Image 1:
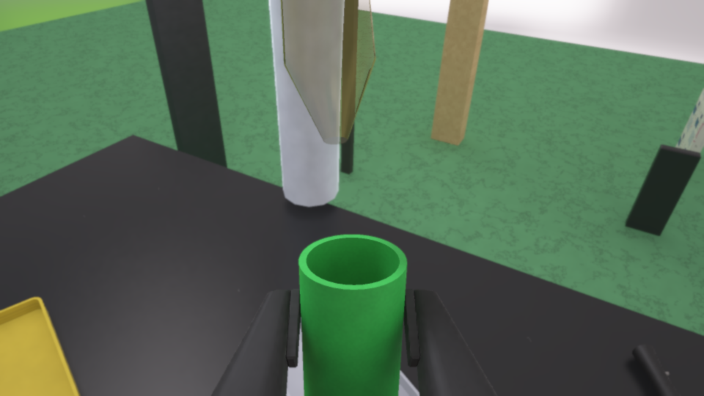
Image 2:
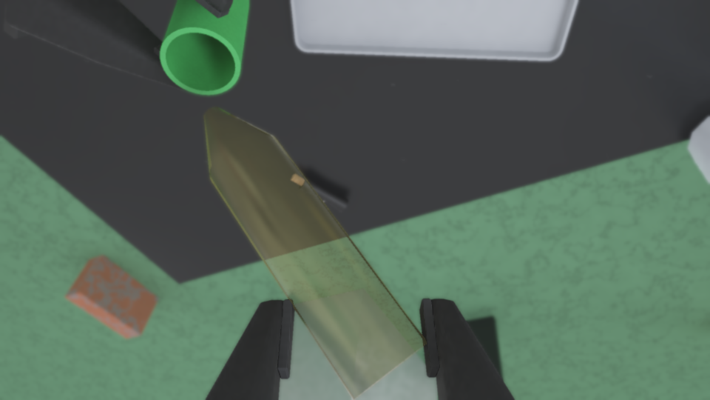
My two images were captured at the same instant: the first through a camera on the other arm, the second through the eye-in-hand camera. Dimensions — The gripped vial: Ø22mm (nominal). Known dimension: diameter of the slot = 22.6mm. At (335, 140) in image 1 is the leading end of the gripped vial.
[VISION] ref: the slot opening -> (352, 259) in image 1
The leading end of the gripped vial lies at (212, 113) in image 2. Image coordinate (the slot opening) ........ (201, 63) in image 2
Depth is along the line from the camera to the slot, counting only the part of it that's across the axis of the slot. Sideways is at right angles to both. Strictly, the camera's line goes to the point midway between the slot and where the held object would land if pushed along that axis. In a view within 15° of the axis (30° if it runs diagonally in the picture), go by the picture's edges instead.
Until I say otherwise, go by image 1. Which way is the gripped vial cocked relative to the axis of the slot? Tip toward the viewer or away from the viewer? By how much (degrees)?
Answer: 34° toward

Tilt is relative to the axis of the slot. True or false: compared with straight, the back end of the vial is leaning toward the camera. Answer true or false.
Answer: false

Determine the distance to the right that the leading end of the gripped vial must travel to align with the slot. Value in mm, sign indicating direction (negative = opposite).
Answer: 4.2

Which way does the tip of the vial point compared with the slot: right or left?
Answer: Right

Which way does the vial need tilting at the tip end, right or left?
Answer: Left

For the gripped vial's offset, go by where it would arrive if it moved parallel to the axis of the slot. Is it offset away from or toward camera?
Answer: Away

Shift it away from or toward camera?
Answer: Toward
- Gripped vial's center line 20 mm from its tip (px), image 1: (329, 61)
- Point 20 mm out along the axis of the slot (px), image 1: (353, 181)
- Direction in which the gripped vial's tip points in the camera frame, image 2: [-0.58, -0.75, 0.33]
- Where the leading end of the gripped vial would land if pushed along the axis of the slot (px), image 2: (222, 61)
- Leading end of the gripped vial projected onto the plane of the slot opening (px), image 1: (335, 247)

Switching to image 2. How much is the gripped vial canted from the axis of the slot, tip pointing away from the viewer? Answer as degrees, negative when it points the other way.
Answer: -1

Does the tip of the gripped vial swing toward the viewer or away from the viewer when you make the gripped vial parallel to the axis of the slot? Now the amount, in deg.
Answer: 1° away
